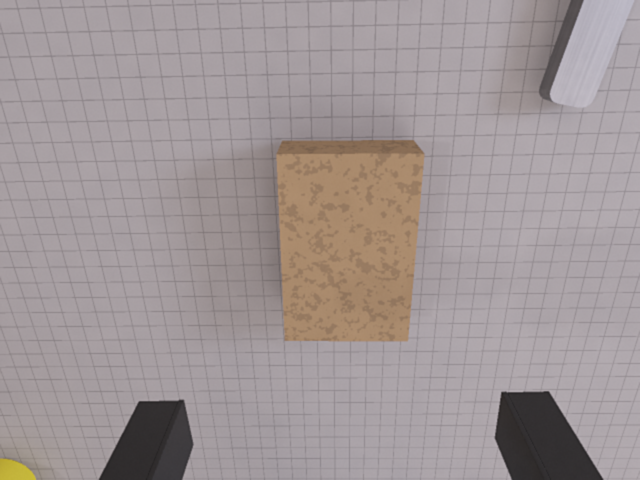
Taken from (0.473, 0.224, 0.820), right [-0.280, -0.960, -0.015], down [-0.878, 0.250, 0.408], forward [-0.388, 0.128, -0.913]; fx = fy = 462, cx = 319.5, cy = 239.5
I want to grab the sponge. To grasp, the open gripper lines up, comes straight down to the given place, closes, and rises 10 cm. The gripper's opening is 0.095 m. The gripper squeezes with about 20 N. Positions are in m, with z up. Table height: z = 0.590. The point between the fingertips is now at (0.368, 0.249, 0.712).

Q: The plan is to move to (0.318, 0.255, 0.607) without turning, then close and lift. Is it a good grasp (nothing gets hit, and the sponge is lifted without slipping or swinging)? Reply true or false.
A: false

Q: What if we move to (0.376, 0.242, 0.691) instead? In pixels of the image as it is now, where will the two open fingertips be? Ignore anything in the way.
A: (216, 351) and (494, 343)

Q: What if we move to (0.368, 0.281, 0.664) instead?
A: (150, 347) and (379, 341)
